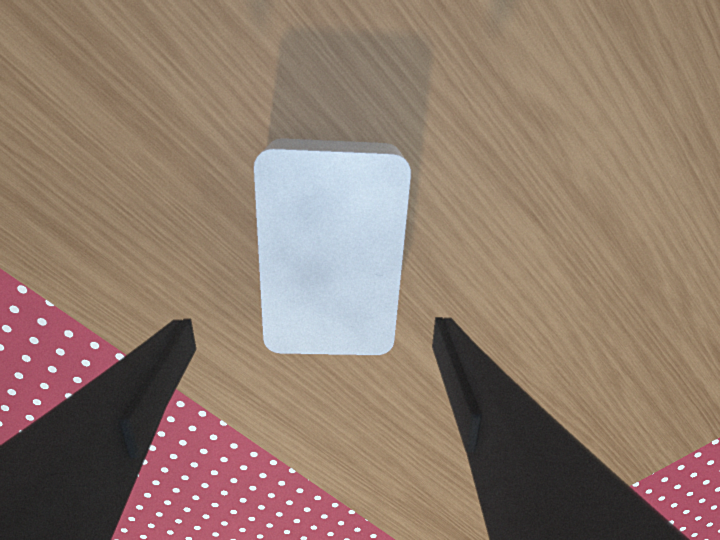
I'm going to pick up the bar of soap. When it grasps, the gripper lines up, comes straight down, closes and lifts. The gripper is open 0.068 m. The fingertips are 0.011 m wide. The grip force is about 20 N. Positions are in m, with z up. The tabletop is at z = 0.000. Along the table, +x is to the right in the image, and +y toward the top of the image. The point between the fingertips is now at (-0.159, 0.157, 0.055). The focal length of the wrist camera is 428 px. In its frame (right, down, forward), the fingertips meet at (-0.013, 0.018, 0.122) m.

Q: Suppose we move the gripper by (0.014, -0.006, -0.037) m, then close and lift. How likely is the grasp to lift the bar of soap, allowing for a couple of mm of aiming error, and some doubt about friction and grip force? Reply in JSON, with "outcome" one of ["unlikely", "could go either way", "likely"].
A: {"outcome": "could go either way"}

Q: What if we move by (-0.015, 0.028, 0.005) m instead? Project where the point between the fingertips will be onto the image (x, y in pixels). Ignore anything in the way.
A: (250, 247)

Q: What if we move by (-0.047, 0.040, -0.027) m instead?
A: (157, 171)

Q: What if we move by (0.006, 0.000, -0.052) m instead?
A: (336, 259)
